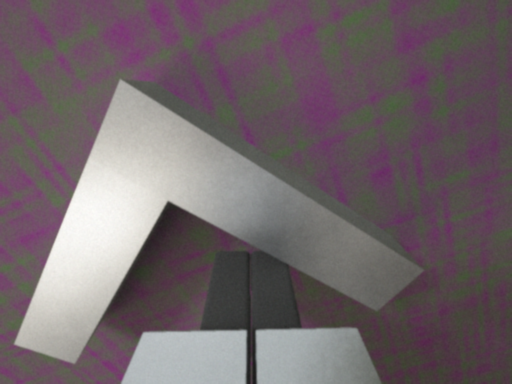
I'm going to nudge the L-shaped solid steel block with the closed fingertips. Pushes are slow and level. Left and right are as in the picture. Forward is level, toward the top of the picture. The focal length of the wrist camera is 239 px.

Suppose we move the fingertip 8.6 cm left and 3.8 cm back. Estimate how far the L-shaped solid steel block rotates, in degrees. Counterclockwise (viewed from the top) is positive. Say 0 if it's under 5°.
-12

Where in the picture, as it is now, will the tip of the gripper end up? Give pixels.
(55, 341)

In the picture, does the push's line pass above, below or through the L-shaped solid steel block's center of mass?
Below it

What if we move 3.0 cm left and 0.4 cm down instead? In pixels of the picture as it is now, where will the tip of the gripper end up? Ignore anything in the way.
(175, 263)

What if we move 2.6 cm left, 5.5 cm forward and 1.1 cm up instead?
(143, 126)

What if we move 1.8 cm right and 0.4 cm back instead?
(296, 275)

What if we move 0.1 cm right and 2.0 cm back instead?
(254, 307)

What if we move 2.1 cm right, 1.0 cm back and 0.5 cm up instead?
(306, 299)
